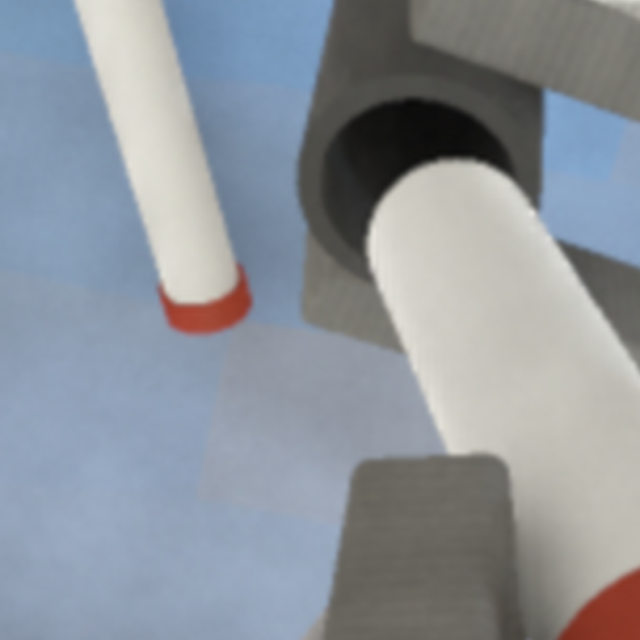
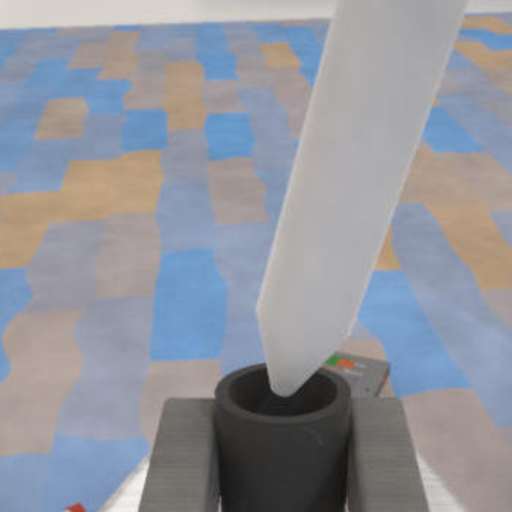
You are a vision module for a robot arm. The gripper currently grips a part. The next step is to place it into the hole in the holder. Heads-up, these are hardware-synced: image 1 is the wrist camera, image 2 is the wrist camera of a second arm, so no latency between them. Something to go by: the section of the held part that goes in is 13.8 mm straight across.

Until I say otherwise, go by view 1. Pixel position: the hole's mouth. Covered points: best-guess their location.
(419,189)

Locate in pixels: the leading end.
(429,197)

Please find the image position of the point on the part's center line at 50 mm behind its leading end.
(552,428)

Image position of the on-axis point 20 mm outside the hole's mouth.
(403,311)

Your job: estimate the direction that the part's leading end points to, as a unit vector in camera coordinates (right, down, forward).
[-0.27, -0.47, 0.84]

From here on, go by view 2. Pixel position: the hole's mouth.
(282,390)

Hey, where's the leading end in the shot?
(282,389)

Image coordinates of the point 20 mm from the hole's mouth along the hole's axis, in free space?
(282,262)

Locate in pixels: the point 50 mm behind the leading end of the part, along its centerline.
(392,32)

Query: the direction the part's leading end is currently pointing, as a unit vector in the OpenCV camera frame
[-0.23, 0.76, 0.61]

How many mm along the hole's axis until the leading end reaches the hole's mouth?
0.6 mm

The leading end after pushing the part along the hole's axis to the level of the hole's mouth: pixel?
(282,393)

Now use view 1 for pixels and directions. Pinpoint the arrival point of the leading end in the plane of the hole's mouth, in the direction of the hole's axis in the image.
(429,194)

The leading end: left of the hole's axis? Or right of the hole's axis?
right

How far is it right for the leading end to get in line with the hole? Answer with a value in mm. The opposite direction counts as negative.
-0.9

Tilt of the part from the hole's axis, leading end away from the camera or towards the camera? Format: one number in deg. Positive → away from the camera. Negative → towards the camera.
12

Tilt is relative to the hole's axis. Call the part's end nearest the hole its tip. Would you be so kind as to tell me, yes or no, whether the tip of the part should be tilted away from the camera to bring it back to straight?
No

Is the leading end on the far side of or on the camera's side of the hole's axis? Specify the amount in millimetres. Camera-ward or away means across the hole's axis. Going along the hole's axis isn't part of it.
far side, 0.3 mm
